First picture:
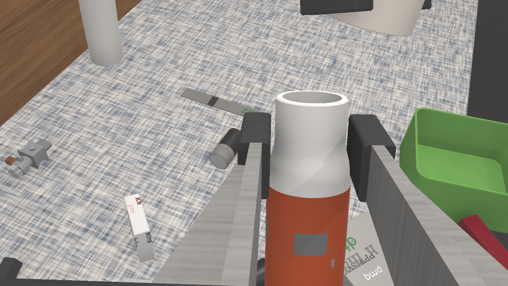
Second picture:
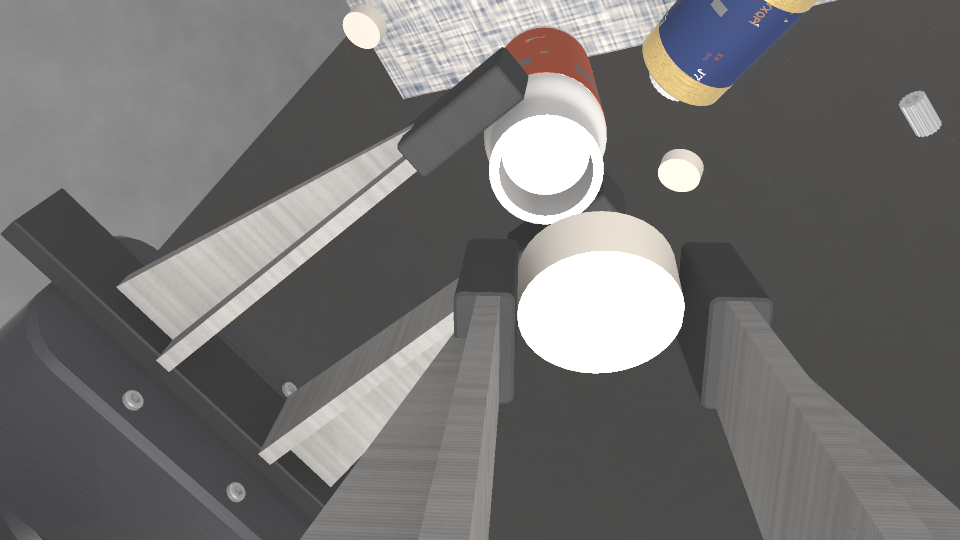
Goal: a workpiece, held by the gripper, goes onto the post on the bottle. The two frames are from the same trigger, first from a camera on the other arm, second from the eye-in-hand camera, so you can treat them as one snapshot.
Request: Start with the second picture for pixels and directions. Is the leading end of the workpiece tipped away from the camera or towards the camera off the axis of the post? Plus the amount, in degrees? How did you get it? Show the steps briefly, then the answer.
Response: If it were straight, the workpiece would be seen about 25° from end-on
It's seen about 40° from end-on
Its rear end leans 40 - 25 = 15° away from the camera, so its leading end points towards the camera
=> towards, 15 deg
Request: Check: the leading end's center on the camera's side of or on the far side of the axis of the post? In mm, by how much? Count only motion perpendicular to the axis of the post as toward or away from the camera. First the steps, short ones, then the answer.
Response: The second picture: leading end at (596, 273), post at (546, 171)
The first picture: leading end at (364, 21), post at (311, 96)
Let g be the gap along the axis, d the offset away from the second picture's camera, and s the offset to the right in the second picture
s ≈ 7.8 mm
In the second picture it looks 19.0 mm out along the axis: 0.31 g + 0.95 d - 0.07 s = 19.0
In the first picture it looks 23.6 mm out along the axis: 0.98 g - 0.09 d + 0.18 s = 23.6
Solving: g = 23.8 mm, d = 12.8 mm
=> far side, 12.8 mm
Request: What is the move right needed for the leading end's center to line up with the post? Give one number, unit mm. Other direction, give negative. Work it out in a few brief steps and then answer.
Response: Leading end at (596, 273), post at (546, 171)
Gap along the axis ≈ 23.9 mm
Pushed straight on, it lands at (589, 226)
Its miss has a component of 38.0 px right
Scale that way ≈ 4.88 px/mm
Offset = 38.0 / 4.88 = 7.8 mm
=> -7.8
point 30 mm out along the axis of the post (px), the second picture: (547, 225)
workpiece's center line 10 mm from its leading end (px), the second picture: (599, 310)
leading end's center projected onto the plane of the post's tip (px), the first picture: (358, 98)
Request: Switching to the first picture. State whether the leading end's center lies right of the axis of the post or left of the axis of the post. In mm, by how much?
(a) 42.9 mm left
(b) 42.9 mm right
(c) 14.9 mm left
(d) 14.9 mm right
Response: d
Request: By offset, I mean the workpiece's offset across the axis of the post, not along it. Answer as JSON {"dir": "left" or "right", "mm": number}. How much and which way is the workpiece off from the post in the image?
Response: {"dir": "right", "mm": 14.9}
